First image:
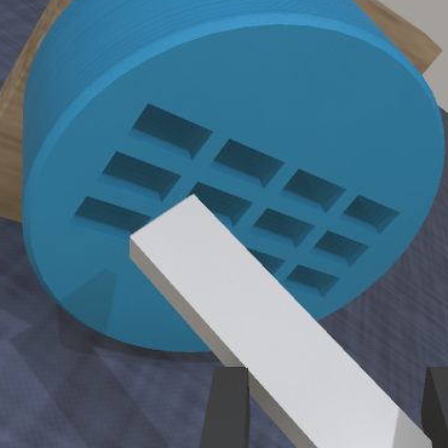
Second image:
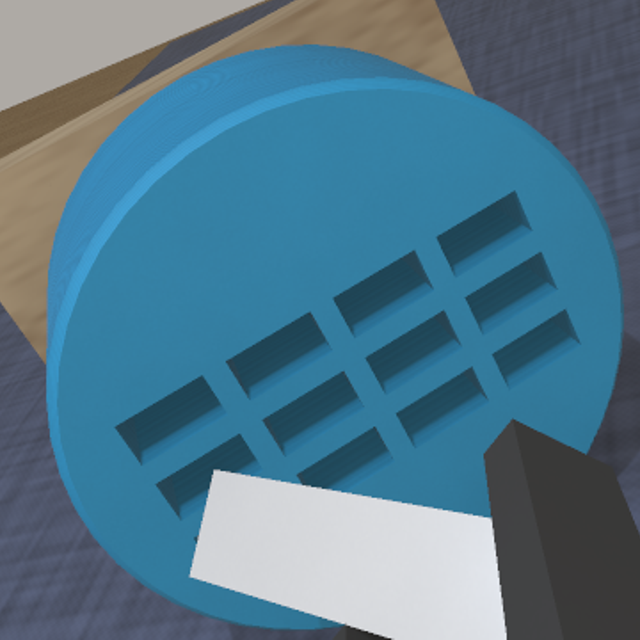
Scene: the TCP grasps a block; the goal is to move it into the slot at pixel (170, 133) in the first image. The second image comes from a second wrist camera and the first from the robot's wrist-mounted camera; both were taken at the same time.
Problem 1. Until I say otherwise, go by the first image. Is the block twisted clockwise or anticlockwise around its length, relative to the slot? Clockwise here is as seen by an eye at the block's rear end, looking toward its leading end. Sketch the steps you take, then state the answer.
Across its leading end, its midline runs from (130,244) to (189,204)
Matched to the slot, that would run from (136,229) to (182,218)
So it's rolled about 35° anticlockwise
Final answer: Anticlockwise
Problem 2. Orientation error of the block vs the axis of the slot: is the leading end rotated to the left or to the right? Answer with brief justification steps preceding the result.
Leading end at (160,224)
50 mm back along its center line: (310,387)
If it were straight, that would be at (204,413)
The difference has a component of 114.4 px to the right
At about 5.21 px/mm, that's 114.4 / 5.21 = 22.0 mm
Its rear end leans asin(22.0 / 50) = 26° that way, so its leading end points to the left
Final answer: Left
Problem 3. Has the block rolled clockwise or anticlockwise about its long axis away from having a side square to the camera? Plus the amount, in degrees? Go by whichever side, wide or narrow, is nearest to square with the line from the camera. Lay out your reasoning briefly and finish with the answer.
Across its leading end, its midline runs from (130,244) to (189,204)
Square to the camera, that would run from (132,249) to (188,198)
So it's rolled about 22° clockwise
Final answer: Clockwise, 22°
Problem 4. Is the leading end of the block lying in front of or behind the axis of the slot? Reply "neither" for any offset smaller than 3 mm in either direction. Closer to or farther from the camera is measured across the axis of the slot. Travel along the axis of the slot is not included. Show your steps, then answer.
The first image: leading end at (160,224), slot at (170,133)
The second image: leading end at (220,525), slot at (172,420)
Let g be the gap along the axis, d the offset away from the first image's camera, and s the offset to the right in the first image
s ≈ -7.9 mm
In the first image it looks 19.7 mm out along the axis: 0.58 g + 0.81 d + 0.03 s = 19.7
In the second image it looks 4.0 mm across the axis (right is positive): 0.86 d + 0.51 s = 4.0
Solving: g = 21.3 mm, d = 9.3 mm
Final answer: Behind
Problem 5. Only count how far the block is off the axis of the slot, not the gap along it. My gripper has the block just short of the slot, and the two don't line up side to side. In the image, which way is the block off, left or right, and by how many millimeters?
Left, 7.9 mm
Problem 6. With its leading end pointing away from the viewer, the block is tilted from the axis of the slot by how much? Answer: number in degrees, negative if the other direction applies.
-24
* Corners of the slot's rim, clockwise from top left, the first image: (148,103), (213,131), (191,161), (126,135)
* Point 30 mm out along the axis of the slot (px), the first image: (193,211)
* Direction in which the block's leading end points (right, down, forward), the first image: [-0.69, -0.65, 0.31]
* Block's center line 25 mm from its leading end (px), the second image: (316,547)
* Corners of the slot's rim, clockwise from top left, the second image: (114,426), (202,374), (227,414), (142,466)
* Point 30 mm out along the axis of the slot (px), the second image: (193,506)
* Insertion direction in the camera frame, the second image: [-0.31, -0.28, 0.91]
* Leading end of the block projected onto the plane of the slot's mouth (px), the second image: (203,463)
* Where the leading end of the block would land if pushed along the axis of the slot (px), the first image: (147,169)
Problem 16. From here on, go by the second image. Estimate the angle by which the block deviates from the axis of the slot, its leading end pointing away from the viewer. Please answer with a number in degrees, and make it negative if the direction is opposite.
13
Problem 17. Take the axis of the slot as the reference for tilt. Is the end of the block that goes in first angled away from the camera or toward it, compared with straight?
away
